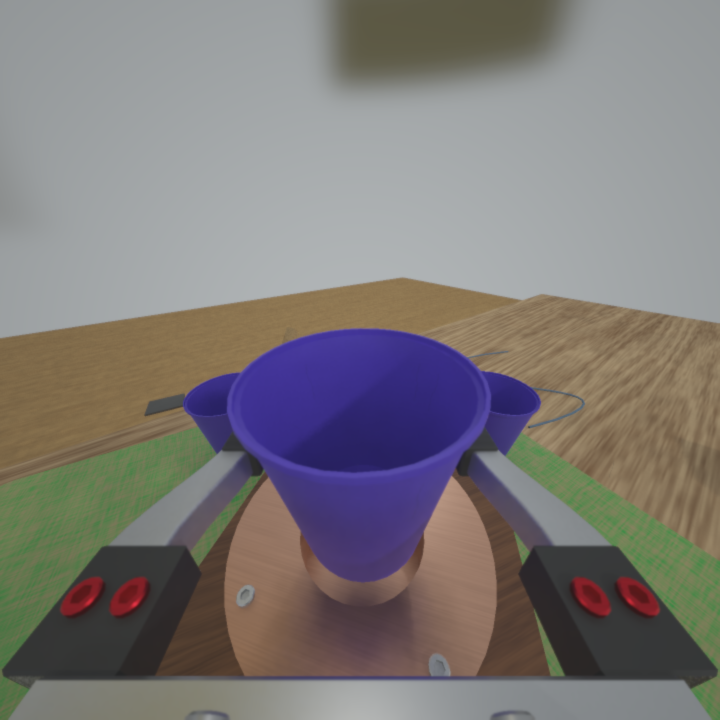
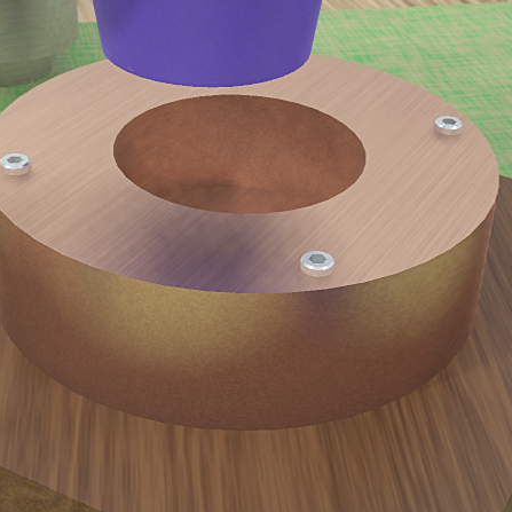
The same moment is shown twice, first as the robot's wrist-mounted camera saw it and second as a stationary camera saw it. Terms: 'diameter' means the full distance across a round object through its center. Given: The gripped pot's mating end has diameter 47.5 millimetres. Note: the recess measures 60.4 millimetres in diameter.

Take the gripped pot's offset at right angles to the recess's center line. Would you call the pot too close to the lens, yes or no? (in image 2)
No
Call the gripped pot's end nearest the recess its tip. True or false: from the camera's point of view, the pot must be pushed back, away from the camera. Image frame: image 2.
False
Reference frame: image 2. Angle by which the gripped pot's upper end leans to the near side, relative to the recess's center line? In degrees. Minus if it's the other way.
-1
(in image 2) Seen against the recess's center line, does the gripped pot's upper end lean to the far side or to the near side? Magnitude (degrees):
far side, 1 degree
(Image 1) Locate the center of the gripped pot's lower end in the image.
(363, 511)
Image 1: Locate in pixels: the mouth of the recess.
(362, 526)
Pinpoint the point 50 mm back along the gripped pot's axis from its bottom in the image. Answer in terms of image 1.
(360, 420)
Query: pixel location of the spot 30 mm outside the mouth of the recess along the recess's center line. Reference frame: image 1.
(361, 486)
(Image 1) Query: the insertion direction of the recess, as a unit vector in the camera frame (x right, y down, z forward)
[0.01, 0.89, 0.46]
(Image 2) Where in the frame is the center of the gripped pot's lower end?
(207, 44)
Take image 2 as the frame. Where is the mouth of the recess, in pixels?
(240, 148)
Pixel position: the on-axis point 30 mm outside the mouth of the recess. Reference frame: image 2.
(244, 30)
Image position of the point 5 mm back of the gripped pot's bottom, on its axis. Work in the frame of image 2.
(207, 23)
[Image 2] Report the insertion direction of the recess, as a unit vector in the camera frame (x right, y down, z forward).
[-0.06, 0.83, 0.56]
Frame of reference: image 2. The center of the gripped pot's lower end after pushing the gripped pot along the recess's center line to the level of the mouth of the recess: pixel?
(205, 144)
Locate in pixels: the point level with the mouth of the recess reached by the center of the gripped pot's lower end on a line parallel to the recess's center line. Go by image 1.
(363, 545)
